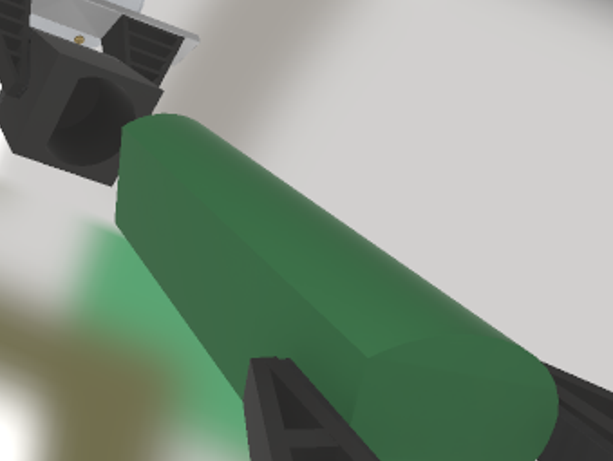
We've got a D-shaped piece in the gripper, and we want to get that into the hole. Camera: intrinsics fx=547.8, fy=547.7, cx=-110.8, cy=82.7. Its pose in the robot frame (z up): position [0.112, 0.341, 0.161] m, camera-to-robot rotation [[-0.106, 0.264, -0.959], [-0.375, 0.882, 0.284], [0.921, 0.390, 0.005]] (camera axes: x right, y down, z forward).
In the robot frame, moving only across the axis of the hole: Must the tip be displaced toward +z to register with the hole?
Yes
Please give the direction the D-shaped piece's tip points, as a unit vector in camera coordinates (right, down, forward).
[0.00, -0.31, 0.95]
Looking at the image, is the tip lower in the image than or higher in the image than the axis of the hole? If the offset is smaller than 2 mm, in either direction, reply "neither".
Higher
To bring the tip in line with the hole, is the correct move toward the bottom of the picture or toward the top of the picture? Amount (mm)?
7.7 mm down
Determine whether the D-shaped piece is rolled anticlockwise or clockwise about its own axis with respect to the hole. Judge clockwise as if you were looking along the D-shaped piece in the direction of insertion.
Anticlockwise
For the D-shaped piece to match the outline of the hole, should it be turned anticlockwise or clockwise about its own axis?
Clockwise
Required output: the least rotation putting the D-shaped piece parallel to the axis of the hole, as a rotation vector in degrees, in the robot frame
[0, 1, 0]
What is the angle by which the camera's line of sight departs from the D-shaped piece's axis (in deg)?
37
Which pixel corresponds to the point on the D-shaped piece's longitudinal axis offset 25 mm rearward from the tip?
[206, 225]
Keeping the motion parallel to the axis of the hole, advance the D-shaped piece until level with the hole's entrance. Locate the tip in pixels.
[86, 103]
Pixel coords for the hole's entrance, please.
[86, 122]
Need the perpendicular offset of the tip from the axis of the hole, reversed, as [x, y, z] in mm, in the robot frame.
[-0.4, 6.7, 3.9]
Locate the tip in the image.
[155, 174]
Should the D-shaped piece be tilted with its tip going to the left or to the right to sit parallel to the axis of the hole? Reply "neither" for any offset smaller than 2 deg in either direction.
neither
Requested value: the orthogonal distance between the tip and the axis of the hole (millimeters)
7.7
